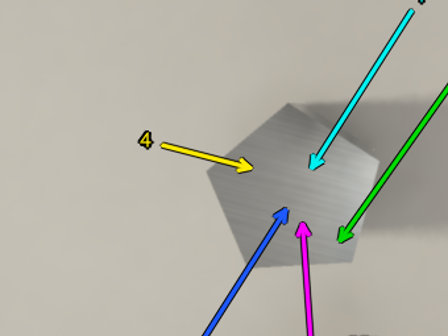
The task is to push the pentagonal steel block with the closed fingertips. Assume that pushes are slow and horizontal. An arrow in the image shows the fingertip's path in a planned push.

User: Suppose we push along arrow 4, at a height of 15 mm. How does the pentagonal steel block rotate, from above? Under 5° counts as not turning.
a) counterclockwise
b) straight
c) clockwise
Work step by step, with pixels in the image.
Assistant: The push goes from (162, 145) to (250, 167).
In the image, it goes mostly right.
The center of mass is at (301, 183).
The push's line passes through the center of mass.
Pushing right, through the center of mass, slides it with almost no turn.
Answer: b
